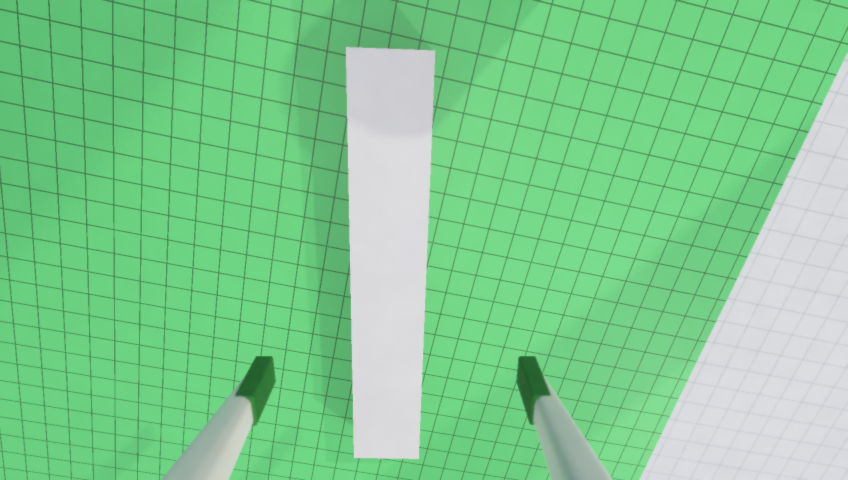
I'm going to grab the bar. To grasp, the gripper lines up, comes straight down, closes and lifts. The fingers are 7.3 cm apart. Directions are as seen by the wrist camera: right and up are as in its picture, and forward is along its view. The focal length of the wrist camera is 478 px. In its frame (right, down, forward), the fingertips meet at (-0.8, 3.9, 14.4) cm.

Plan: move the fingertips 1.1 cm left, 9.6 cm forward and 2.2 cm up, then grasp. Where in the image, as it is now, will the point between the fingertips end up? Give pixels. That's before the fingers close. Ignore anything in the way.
(384, 273)

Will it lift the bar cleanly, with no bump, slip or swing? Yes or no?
Yes
